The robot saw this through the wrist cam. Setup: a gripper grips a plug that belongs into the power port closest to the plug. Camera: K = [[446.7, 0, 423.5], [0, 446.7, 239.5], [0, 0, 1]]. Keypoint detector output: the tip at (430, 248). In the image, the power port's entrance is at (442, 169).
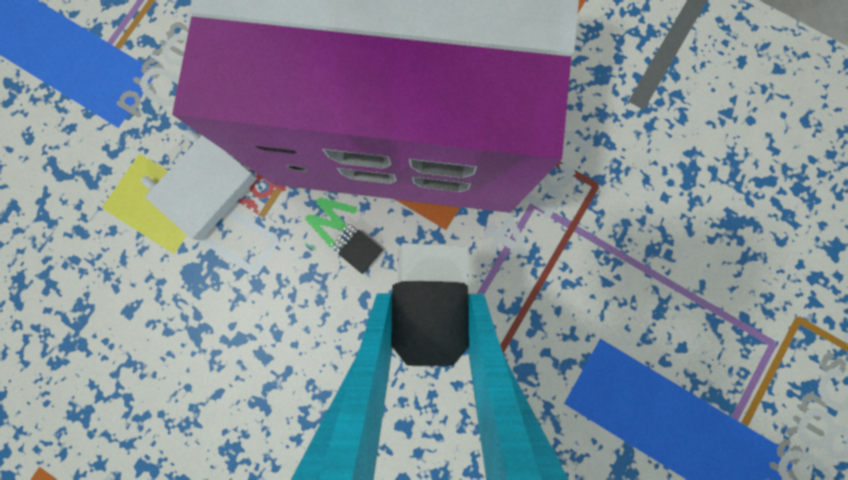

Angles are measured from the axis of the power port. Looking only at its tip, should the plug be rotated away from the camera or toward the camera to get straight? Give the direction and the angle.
Toward the camera, 5°

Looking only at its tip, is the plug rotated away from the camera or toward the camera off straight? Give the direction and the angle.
Away from the camera, 5°

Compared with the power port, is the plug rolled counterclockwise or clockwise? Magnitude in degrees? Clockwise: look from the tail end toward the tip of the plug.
clockwise, 12°

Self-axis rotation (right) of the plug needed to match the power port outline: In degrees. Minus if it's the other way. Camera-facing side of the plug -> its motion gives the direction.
-12

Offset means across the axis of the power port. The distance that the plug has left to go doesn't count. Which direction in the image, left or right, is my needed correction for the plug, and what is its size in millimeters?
Right, 0.8 mm

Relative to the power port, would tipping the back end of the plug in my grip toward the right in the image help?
No

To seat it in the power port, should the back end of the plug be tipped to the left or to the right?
left

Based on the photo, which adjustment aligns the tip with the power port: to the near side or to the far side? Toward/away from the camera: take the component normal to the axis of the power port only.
far side

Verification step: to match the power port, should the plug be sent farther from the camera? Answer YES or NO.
YES
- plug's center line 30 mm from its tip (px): (430, 338)
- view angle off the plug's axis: 79°
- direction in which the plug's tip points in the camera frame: [0.01, -0.98, 0.21]
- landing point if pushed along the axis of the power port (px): (440, 165)
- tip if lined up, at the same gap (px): (432, 250)
